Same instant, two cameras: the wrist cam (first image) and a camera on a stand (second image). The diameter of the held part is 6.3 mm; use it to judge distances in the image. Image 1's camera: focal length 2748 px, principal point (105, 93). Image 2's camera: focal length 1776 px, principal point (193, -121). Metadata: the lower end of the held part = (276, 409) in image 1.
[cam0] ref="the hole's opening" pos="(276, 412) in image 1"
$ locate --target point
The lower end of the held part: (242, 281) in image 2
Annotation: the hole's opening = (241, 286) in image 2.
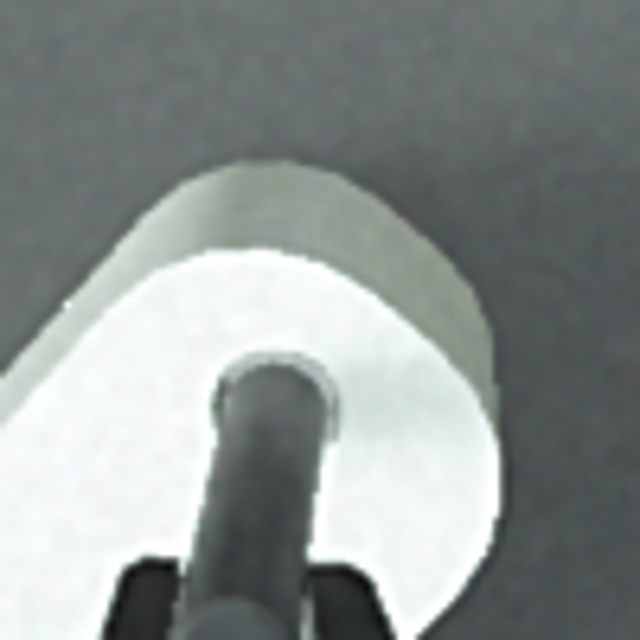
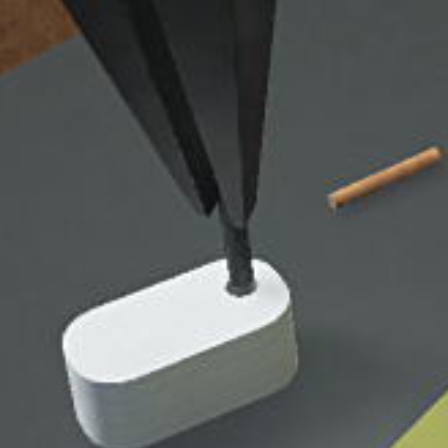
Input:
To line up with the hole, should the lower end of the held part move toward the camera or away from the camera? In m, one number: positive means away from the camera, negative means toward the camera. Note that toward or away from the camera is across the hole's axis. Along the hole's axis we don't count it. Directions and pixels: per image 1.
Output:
0.0006

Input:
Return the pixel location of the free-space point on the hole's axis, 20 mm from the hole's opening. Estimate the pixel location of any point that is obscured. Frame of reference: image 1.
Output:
(253, 541)

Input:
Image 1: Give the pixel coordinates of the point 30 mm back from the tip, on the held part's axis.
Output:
(238, 617)

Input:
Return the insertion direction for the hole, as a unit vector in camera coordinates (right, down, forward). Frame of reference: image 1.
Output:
[0.12, -0.23, 0.97]

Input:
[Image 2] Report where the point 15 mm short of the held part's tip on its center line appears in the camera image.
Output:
(235, 231)

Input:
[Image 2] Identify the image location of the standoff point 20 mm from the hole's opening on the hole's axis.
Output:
(232, 219)

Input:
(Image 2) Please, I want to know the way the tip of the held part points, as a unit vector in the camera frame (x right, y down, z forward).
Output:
[0.12, 0.89, 0.44]

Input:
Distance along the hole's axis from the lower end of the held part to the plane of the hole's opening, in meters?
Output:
0.0011 m

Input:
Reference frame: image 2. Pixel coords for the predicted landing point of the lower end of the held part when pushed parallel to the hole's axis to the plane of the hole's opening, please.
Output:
(242, 284)

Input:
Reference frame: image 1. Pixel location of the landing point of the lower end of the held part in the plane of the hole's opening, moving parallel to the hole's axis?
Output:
(277, 402)
